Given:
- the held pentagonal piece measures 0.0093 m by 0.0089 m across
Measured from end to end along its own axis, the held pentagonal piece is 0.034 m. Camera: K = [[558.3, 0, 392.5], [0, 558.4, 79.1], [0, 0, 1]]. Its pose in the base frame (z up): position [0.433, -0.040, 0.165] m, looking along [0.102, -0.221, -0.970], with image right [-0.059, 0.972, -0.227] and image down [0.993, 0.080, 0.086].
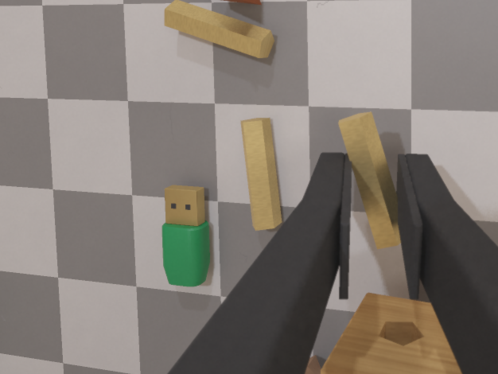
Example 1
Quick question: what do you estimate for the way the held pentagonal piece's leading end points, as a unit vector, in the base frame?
[0.94, 0.34, -0.06]
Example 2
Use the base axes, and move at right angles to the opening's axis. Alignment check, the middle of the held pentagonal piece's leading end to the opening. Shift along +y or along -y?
+y
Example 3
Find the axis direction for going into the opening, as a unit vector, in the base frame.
[1.00, 0.00, 0.00]
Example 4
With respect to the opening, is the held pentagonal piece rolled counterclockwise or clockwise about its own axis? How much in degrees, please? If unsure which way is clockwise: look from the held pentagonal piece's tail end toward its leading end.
17° counterclockwise
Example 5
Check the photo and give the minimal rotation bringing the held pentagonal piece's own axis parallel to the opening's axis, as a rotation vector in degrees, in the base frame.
[0, -4, -20]
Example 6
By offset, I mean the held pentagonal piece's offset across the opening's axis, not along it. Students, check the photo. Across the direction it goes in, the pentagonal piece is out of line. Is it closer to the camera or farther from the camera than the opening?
Farther
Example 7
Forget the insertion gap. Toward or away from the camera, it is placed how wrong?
Too far away from the camera
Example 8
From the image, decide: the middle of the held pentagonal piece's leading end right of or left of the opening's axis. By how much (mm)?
3.8 mm left
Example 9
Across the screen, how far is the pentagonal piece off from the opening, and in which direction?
3.8 mm to the left
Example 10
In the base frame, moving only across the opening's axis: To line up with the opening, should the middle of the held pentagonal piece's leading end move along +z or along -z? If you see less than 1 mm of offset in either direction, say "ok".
+z
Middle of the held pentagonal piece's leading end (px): (391, 240)
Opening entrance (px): (400, 332)
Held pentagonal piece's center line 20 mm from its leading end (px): (369, 169)
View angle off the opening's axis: 60°
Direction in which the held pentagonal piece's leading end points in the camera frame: [0.29, 0.96, 0.08]
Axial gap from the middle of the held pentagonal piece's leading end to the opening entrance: 16.4 mm
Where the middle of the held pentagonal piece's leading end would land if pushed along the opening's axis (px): (387, 300)
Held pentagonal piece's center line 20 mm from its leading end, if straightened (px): (395, 166)
